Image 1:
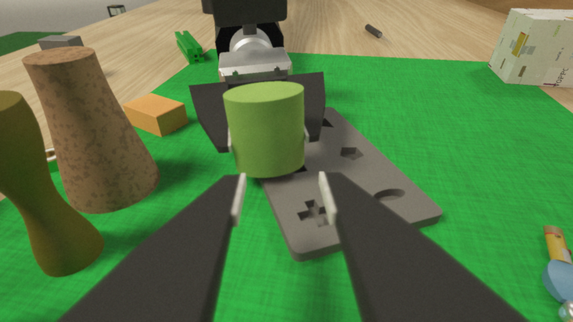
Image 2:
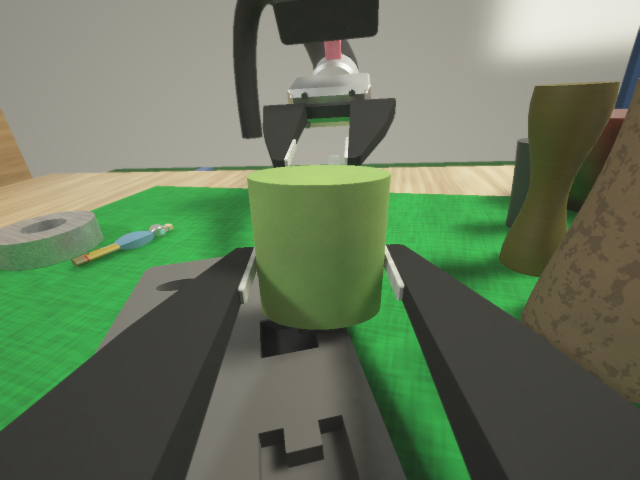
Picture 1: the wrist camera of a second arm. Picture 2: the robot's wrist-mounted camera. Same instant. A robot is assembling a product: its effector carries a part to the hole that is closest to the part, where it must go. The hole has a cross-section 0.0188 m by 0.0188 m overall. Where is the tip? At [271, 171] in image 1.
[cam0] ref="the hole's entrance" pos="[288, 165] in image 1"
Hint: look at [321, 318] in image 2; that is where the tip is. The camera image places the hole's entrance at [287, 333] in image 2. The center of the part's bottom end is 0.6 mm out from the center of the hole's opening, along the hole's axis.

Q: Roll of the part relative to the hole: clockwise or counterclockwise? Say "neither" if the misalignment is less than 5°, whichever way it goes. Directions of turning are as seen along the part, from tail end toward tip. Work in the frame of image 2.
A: Clockwise
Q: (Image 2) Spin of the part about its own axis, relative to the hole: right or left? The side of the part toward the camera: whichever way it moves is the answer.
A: Left
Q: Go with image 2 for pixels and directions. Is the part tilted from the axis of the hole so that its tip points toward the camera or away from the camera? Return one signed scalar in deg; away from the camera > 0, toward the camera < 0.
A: 0
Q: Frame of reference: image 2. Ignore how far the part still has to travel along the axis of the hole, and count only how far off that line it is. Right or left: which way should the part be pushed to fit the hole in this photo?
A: It should be pushed to the left.
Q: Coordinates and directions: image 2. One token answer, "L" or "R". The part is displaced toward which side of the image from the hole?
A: R
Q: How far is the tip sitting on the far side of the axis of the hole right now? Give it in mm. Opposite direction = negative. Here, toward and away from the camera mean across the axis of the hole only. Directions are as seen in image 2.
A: +4.8
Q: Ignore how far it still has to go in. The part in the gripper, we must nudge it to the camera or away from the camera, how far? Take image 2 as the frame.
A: To the camera, 4.8 mm.
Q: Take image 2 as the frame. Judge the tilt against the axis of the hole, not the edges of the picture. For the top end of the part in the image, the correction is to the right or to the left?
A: left
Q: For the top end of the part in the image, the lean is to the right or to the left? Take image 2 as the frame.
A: right
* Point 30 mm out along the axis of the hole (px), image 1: [289, 125]
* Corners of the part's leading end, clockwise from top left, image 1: [258, 166], [281, 163], [285, 177], [260, 180]
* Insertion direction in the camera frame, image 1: [0.01, 0.80, 0.60]
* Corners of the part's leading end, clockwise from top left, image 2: [301, 306], [340, 305], [343, 332], [299, 333]
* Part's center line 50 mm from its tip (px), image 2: [319, 190]
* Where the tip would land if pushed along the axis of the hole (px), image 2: [321, 320]
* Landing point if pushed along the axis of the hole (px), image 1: [271, 172]
